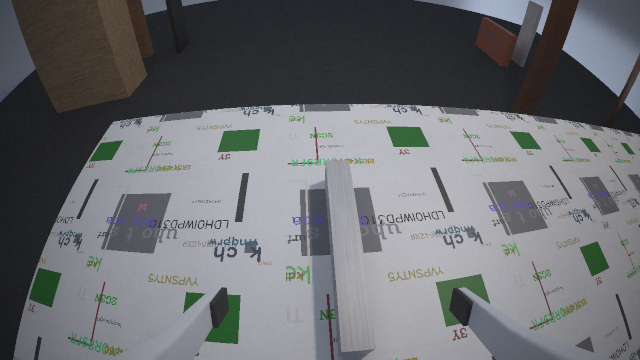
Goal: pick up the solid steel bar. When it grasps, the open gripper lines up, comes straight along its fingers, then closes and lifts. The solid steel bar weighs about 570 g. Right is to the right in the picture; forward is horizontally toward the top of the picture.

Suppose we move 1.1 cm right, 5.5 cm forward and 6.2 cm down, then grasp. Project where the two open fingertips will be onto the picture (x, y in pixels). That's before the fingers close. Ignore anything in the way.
(281, 250) and (411, 251)

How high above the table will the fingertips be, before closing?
2.3 cm

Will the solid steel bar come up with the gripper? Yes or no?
Yes
